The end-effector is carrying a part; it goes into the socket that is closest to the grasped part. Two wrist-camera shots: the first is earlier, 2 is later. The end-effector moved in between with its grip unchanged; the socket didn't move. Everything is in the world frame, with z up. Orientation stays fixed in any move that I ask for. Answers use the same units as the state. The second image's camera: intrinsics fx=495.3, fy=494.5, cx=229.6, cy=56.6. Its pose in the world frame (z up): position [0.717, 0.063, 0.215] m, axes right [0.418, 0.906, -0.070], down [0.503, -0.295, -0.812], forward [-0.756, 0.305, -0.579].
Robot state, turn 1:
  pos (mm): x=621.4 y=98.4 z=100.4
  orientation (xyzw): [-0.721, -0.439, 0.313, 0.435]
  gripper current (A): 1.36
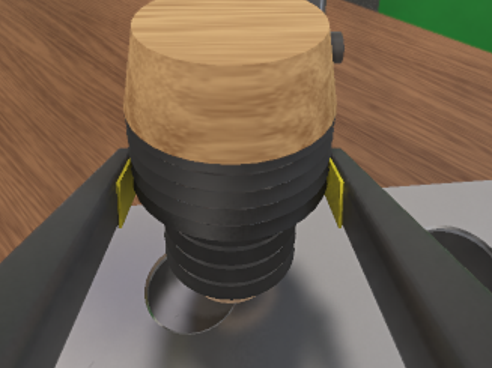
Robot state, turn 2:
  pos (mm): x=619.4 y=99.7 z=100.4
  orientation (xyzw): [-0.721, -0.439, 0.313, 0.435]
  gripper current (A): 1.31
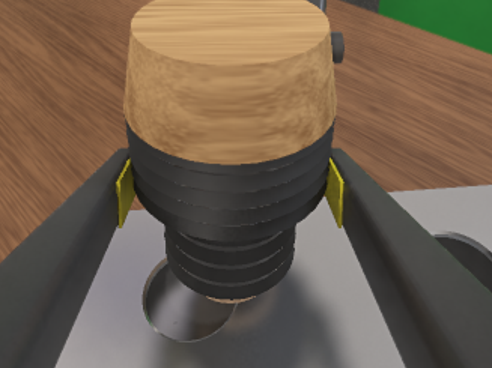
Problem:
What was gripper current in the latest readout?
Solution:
1.31 A

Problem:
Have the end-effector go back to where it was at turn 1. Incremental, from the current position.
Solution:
x=2.0 y=-1.3 z=0.0

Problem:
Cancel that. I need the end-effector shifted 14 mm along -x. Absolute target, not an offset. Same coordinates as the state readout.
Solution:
x=605.4 y=99.7 z=100.4
